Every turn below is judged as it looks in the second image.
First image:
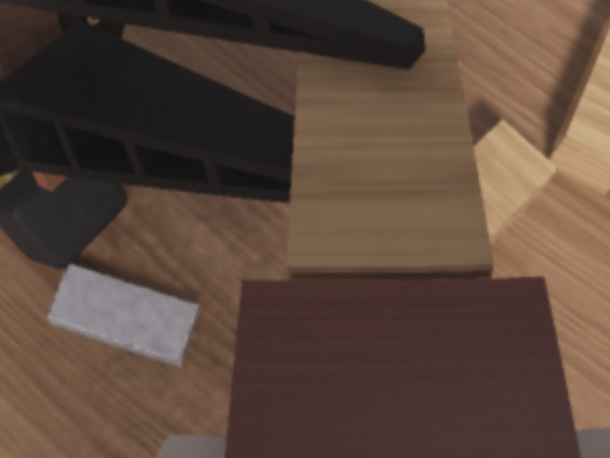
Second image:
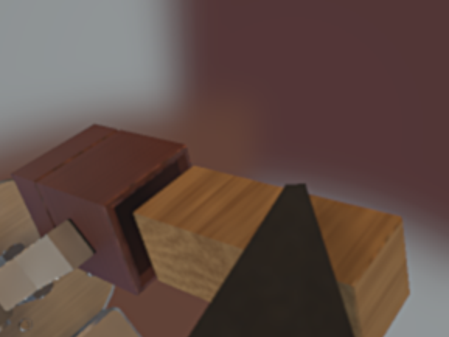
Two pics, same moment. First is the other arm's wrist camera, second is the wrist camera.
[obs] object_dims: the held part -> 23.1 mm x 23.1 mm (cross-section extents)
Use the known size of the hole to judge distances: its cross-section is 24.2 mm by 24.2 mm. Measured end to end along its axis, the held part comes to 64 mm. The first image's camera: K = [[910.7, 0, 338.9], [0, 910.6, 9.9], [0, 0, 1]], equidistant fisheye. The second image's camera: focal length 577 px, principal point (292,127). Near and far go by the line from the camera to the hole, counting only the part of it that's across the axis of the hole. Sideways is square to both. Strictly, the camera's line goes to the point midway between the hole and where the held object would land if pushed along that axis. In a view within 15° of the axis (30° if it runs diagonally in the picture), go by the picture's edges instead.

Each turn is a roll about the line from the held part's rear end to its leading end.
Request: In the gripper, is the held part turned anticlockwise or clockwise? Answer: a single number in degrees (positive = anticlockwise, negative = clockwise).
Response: 8
